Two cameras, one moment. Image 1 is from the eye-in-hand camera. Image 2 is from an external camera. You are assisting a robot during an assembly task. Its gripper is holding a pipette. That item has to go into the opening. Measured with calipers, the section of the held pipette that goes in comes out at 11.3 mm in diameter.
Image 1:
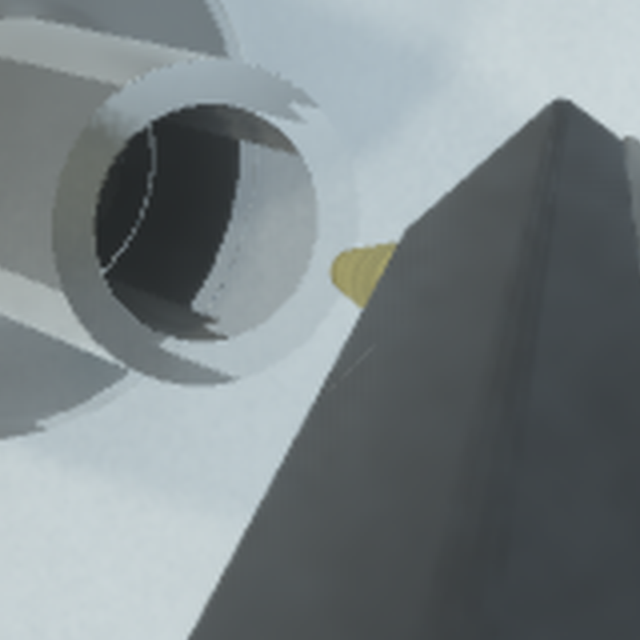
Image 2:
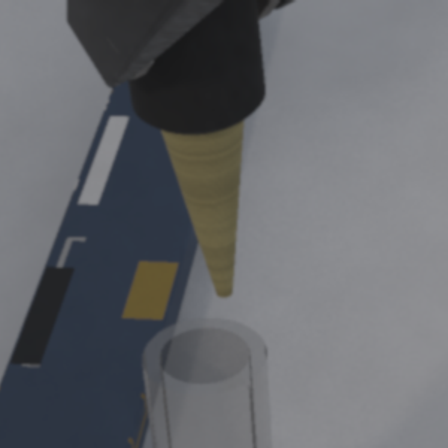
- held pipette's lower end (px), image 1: (351, 271)
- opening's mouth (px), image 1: (208, 223)
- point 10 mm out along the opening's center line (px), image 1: (283, 247)
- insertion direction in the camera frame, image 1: [-0.44, -0.15, 0.89]
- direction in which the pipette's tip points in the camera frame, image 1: [-0.40, -0.12, 0.91]
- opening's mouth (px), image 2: (204, 355)
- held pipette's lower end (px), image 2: (224, 292)
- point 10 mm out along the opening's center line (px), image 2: (199, 295)
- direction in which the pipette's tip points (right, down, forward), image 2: [0.06, 0.73, 0.68]
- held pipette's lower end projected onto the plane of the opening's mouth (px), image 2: (227, 335)
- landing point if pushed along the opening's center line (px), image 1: (295, 253)
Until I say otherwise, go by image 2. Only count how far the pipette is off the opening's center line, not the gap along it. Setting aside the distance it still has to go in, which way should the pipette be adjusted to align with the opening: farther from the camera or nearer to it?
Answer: Nearer
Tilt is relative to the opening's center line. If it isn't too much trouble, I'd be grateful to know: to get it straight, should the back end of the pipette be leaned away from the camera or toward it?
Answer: Away
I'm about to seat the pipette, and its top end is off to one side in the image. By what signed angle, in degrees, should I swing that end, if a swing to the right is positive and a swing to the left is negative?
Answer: 2°
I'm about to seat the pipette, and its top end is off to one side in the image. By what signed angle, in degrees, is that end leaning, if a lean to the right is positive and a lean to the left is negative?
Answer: -2°
